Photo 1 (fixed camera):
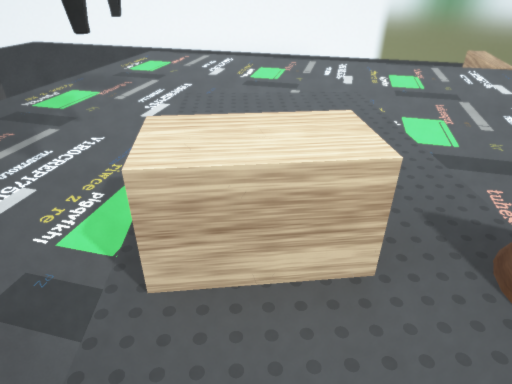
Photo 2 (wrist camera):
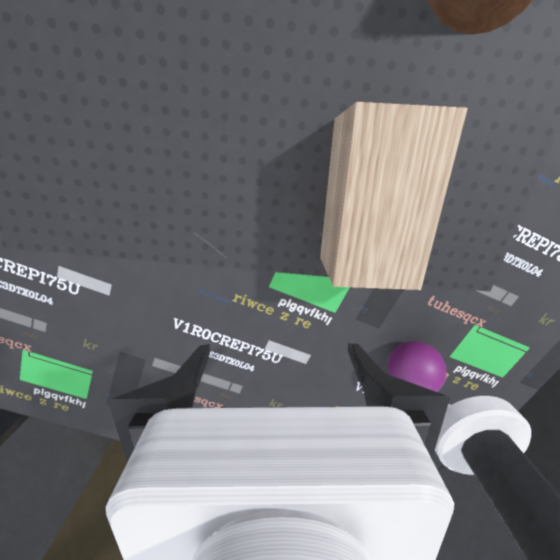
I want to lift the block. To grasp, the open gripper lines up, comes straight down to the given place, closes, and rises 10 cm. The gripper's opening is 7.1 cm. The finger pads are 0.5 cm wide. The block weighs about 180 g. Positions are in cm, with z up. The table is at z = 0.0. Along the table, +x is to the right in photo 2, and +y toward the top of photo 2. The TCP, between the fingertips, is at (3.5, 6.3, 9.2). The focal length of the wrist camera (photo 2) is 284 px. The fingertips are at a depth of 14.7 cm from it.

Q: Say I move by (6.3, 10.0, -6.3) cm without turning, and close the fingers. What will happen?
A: It's held firmly, and lifts cleanly.

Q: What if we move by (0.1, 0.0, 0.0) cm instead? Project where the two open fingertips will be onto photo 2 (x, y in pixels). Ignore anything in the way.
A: (212, 347) and (349, 346)

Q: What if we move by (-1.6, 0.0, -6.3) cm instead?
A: (207, 295) and (305, 294)

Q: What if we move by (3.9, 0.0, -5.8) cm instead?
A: (283, 298) and (384, 297)

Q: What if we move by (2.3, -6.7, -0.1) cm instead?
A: (259, 437) and (374, 436)
